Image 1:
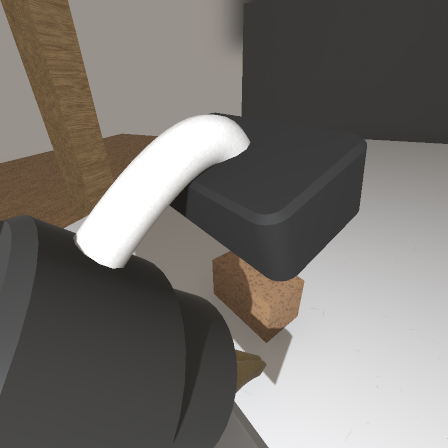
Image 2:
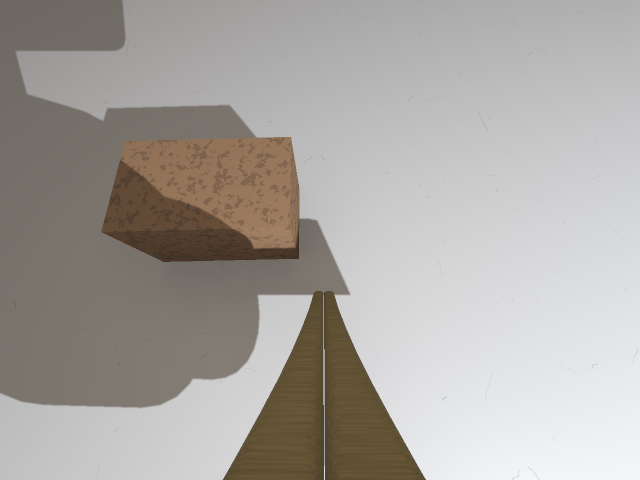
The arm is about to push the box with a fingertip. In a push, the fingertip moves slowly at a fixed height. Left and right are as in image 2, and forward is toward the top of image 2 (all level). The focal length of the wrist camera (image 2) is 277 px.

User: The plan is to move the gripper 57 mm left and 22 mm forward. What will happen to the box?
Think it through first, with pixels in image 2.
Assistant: The push goes from [323, 299] to [193, 249].
In image 2, it goes mostly left.
The center of mass is at [220, 205]. Projected to the push's height, it's at [228, 216].
The push's line passes below the center of mass.
Pushing left, below the center of mass, turns it clockwise.
Answer: It slides, and turns clockwise by about 10° (seen from above).

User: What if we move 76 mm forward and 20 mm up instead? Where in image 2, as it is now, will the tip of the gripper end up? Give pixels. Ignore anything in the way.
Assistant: [322, 116]

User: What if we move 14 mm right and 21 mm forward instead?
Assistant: [356, 249]
